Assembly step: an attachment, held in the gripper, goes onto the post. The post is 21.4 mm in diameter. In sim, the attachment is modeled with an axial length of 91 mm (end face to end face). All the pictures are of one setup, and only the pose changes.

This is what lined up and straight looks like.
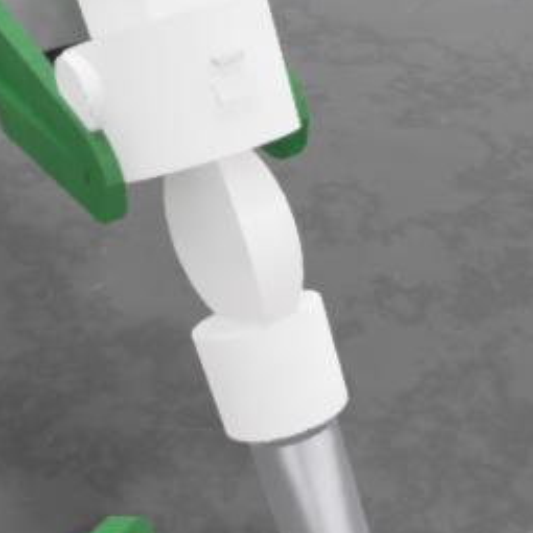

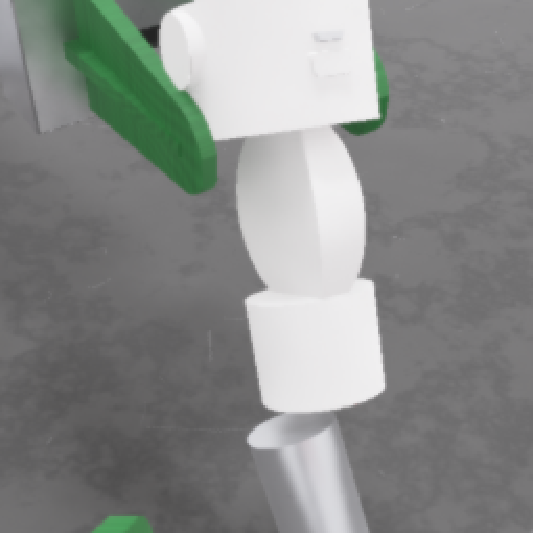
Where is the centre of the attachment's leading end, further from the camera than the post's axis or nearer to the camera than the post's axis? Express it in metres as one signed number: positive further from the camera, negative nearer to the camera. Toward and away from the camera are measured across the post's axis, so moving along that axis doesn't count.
+0.0064
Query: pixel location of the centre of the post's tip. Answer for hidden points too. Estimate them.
[291, 427]
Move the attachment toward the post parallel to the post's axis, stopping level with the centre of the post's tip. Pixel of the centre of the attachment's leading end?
[327, 406]
